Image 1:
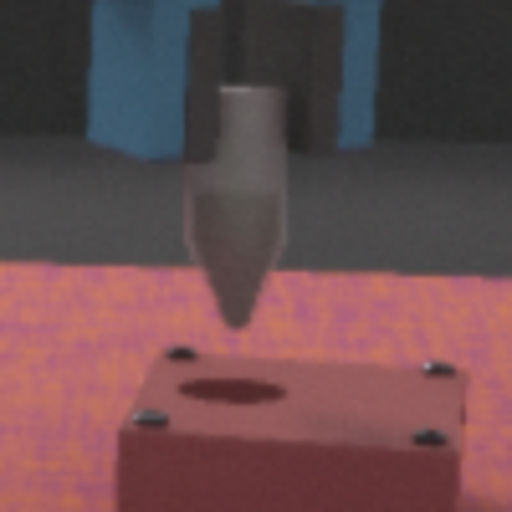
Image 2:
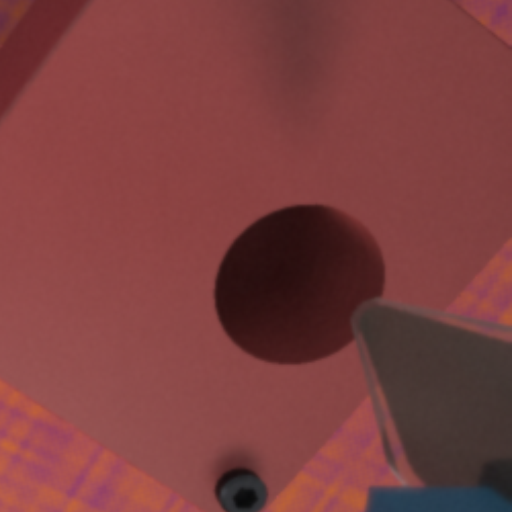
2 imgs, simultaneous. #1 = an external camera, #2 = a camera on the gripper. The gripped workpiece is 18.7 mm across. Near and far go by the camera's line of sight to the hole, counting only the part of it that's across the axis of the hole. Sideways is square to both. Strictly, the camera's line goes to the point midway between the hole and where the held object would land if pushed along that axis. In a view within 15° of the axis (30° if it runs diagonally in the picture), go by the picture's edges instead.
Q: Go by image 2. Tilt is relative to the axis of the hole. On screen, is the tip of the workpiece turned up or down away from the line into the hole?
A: up
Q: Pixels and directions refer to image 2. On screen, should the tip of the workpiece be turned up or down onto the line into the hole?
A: down
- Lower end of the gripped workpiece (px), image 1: [236, 329]
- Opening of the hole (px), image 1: [232, 390]
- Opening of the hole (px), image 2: [299, 286]
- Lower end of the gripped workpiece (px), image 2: [373, 316]
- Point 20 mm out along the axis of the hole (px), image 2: [413, 363]
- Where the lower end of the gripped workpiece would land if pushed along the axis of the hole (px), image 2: [307, 274]
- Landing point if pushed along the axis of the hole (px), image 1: [233, 392]
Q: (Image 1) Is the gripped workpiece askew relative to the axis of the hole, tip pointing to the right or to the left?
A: Right
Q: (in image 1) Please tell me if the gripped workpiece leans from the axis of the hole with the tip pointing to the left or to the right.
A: Right
